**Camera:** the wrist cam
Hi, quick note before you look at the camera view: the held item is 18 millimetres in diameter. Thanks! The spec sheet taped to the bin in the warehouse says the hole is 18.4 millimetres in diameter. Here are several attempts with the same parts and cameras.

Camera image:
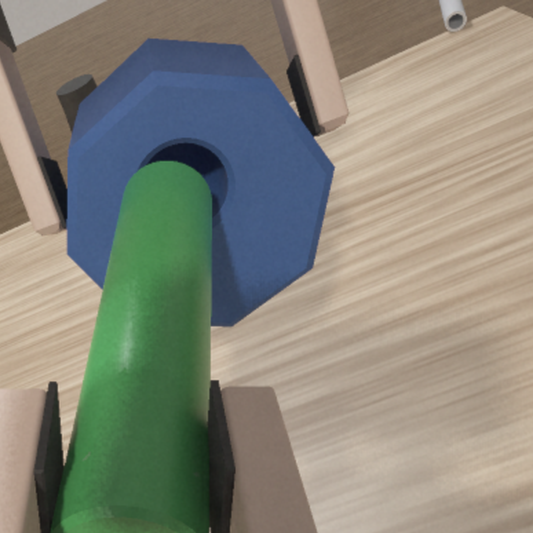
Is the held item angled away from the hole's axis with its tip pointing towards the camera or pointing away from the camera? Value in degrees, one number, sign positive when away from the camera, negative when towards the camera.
-6.2
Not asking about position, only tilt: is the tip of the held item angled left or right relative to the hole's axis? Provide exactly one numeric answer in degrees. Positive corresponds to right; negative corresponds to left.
6.7
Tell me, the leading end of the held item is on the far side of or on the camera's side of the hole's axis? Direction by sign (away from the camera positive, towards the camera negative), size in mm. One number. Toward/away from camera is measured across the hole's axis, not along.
0
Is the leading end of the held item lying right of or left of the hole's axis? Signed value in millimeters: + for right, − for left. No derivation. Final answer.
-4
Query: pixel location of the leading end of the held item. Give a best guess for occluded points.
(167, 201)
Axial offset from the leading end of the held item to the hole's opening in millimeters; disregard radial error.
4 mm

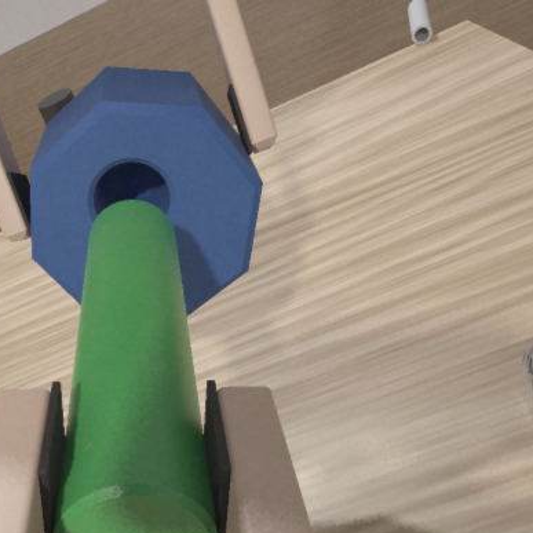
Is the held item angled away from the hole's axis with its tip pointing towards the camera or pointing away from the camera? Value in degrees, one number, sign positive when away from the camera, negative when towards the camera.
0.0
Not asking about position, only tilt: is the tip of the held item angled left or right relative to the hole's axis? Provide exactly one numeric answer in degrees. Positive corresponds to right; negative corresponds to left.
0.0
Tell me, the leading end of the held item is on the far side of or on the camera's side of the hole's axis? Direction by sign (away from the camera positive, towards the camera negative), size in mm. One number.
0
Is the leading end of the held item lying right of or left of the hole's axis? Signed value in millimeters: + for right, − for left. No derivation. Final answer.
0
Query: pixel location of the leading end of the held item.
(132, 240)
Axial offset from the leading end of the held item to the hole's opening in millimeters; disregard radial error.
23 mm
